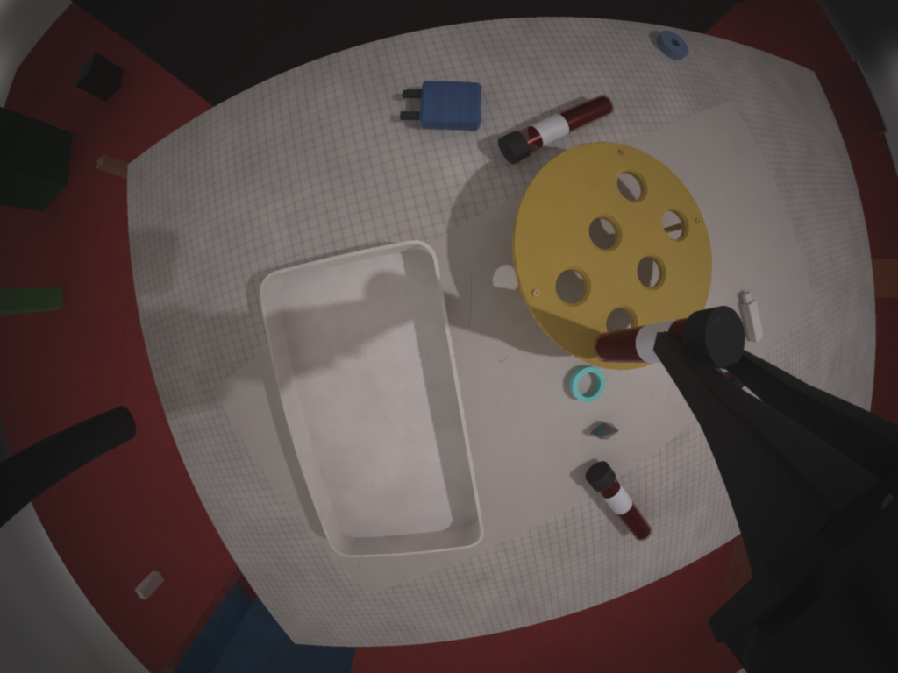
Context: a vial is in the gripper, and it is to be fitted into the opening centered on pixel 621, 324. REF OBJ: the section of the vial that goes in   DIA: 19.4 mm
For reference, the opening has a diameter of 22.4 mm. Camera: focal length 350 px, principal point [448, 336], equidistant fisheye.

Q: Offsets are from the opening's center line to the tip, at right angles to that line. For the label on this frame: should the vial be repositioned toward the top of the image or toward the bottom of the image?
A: Top

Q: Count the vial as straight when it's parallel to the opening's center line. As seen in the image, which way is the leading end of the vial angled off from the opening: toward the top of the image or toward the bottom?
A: bottom

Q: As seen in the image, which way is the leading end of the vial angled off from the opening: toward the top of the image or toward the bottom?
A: bottom

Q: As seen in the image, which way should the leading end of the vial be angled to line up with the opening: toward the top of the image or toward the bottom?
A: top

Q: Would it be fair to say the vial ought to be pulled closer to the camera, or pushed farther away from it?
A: pushed
